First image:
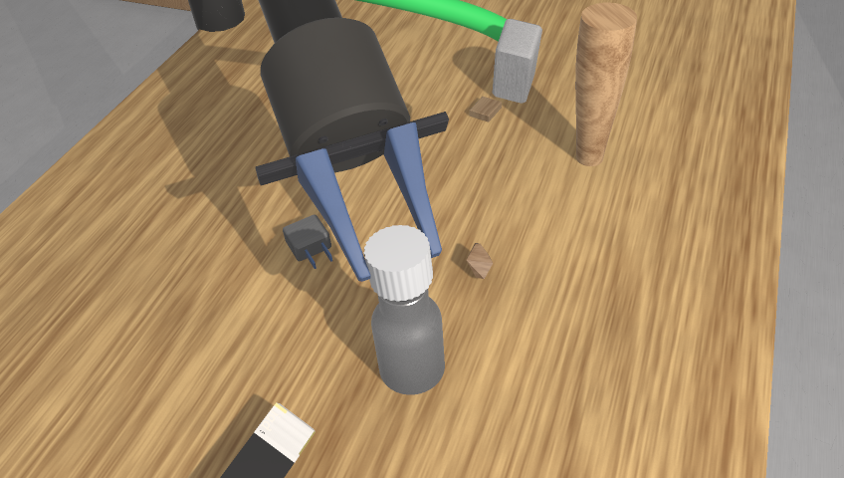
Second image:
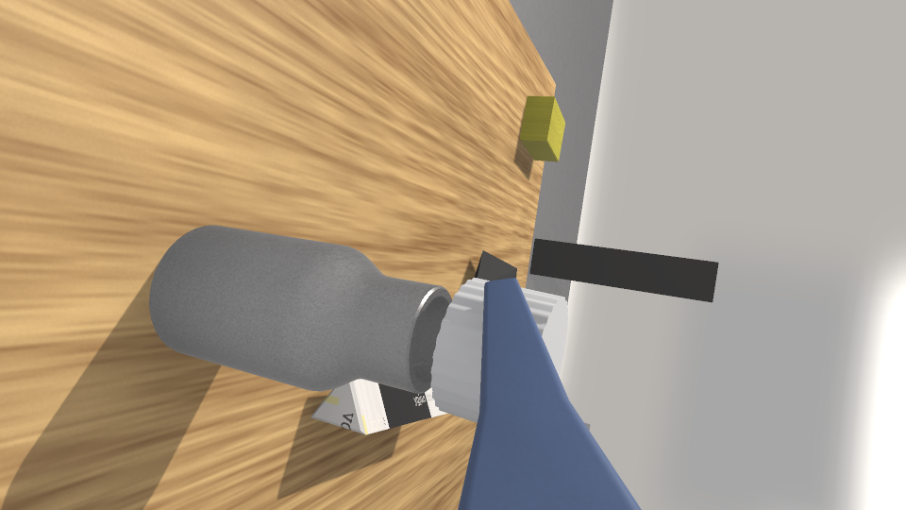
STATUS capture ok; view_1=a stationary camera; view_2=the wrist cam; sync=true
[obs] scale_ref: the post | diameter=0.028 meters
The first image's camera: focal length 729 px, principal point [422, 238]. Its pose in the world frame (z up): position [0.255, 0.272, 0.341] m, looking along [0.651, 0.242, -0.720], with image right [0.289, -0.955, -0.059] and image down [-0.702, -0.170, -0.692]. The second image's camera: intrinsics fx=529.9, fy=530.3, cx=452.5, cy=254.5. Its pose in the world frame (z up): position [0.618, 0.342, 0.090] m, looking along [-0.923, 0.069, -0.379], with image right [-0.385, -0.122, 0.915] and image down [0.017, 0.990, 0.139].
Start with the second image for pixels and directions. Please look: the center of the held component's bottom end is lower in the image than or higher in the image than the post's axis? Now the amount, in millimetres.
Higher, 0.5 mm
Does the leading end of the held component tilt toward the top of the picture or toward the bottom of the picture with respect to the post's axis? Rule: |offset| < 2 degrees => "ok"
Up
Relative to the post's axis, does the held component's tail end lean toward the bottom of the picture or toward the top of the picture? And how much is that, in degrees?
Down, 3 degrees
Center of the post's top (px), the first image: [402, 285]
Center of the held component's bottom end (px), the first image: [401, 277]
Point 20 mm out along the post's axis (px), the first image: [399, 261]
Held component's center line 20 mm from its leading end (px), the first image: [397, 251]
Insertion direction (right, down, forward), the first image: [0.06, 0.69, 0.72]
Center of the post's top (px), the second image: [433, 339]
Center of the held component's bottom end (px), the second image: [462, 344]
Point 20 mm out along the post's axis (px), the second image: [507, 356]
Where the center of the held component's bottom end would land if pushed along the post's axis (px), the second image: [434, 337]
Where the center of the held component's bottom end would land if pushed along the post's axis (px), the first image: [402, 286]
